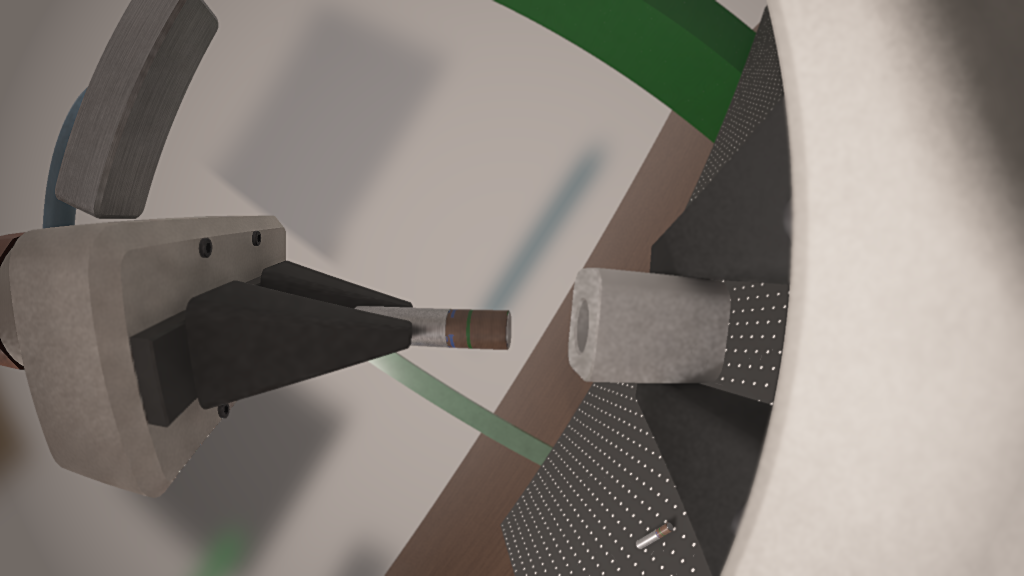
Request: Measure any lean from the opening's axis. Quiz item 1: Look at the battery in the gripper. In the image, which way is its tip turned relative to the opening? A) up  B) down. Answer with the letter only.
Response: A
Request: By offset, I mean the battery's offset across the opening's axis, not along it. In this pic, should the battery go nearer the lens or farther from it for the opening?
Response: Nearer
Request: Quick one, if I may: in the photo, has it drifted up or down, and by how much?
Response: Down, 2.1 mm
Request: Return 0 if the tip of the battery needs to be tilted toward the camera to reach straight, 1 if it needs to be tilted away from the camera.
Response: 1
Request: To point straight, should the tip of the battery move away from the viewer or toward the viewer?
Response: away
